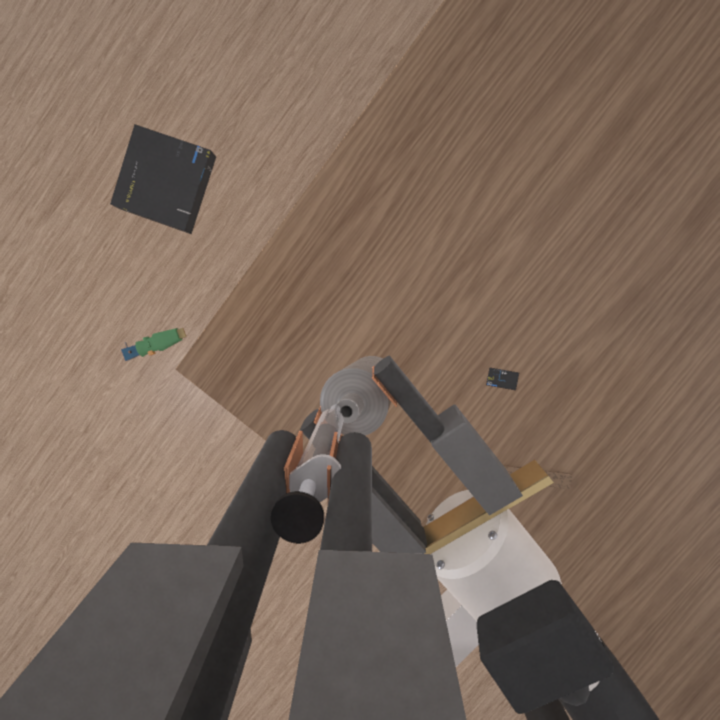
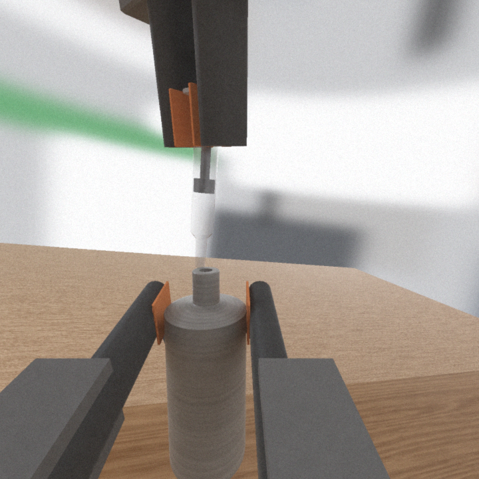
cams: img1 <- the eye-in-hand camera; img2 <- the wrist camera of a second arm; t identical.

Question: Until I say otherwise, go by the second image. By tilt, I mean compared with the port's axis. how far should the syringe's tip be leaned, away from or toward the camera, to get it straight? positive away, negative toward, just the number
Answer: -7.6°
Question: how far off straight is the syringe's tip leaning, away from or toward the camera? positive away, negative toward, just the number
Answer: +7.6°
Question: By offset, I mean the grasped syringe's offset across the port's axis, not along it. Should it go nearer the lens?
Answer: Yes
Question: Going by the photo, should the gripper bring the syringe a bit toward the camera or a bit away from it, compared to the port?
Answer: A bit toward the camera, 4.8 mm.
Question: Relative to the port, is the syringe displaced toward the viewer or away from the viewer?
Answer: Away from the viewer
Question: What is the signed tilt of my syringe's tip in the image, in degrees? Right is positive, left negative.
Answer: -3.8°
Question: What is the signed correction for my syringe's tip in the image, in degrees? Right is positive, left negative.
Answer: 3.8°
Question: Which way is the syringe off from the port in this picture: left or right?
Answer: left
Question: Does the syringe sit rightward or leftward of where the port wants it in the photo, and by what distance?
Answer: Leftward, 2.8 mm
